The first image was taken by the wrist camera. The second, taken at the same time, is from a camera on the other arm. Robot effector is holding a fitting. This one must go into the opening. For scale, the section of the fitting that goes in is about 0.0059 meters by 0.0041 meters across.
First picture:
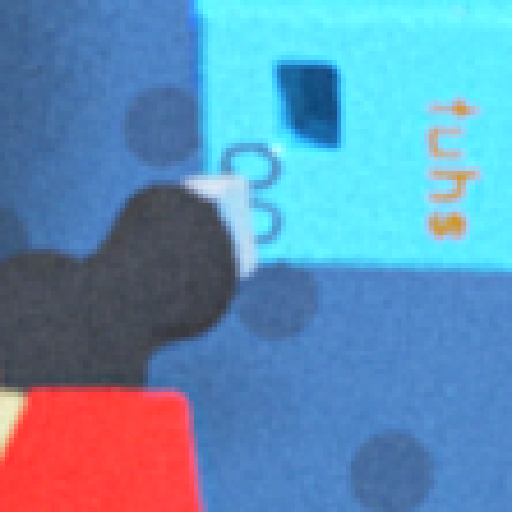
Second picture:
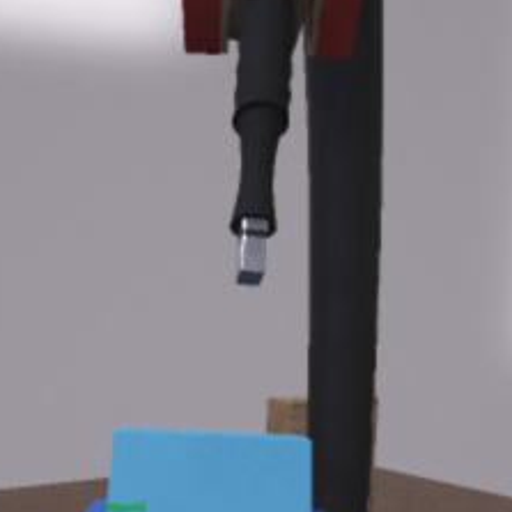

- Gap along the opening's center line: 27 mm
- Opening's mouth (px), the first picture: x=305, y=108
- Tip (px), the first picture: x=220, y=223
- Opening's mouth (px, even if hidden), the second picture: x=252, y=444
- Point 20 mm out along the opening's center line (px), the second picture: x=256, y=318
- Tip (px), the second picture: x=249, y=278
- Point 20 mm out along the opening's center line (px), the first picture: x=229, y=187
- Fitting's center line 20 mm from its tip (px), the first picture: x=106, y=316
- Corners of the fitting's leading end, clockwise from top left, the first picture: x=182, y=178, x=248, y=175, x=258, y=269, x=193, y=272
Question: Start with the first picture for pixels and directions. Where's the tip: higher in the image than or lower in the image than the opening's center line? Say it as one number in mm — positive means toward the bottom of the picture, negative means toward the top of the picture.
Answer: 0
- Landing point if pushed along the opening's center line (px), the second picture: x=243, y=444
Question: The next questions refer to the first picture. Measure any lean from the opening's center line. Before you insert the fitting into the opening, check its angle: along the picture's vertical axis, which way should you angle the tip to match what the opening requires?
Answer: Up
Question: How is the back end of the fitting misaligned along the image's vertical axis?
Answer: Tilted up
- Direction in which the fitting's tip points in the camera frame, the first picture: [0.07, -0.21, 0.98]
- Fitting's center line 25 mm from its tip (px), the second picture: x=259, y=136
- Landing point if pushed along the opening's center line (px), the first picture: x=324, y=112
